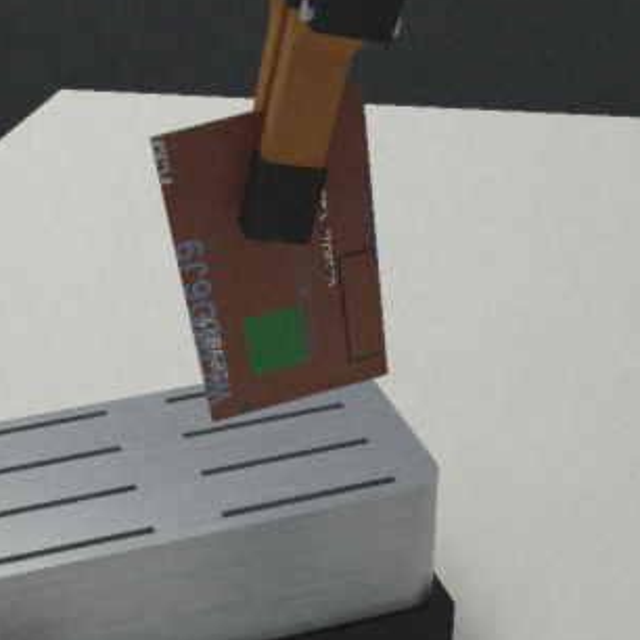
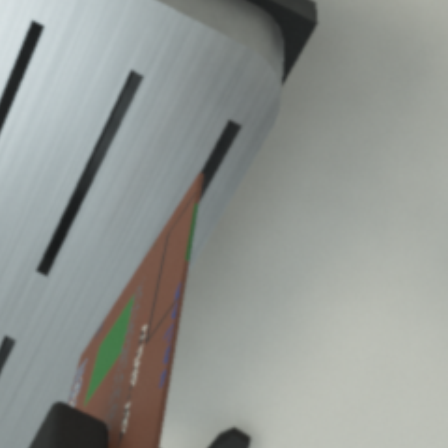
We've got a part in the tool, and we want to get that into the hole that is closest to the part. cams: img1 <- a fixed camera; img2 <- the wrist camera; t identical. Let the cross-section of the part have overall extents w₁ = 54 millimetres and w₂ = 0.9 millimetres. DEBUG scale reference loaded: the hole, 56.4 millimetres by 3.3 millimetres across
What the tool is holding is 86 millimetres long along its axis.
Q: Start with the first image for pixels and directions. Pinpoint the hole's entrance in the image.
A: (309,496)
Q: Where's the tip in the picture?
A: (300,398)
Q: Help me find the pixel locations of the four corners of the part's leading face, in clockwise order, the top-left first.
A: (216,420), (382,374), (383,376), (217,421)
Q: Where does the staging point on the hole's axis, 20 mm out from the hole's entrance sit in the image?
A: (308,440)
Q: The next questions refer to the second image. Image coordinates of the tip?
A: (137,271)
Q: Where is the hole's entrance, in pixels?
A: (178,225)
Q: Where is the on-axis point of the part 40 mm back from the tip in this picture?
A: (107,398)
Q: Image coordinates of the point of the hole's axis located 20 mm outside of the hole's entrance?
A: (168,260)
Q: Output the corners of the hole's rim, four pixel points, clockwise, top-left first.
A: (229,119), (242,125), (134,320), (122,314)
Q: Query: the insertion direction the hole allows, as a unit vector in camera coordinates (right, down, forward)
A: [0.19, -0.46, 0.87]
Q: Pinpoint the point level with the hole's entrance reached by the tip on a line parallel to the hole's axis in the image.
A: (156,215)
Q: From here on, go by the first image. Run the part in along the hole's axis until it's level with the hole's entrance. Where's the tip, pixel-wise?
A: (303,486)
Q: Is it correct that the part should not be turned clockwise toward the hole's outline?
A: Yes
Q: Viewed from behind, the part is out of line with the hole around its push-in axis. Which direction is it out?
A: Clockwise
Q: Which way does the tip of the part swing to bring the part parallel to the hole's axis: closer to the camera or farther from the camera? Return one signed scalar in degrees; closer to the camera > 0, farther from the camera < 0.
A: +6
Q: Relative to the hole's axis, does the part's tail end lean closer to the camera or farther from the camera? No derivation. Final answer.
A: closer
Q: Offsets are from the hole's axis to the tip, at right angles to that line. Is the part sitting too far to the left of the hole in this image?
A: Yes
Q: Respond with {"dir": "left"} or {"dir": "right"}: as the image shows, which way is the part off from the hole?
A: {"dir": "left"}
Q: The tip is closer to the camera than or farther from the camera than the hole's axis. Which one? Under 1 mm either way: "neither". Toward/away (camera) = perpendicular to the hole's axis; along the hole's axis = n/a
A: farther
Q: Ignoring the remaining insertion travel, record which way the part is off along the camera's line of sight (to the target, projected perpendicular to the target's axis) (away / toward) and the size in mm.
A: Away, 6 mm
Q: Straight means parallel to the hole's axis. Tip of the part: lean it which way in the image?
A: Left
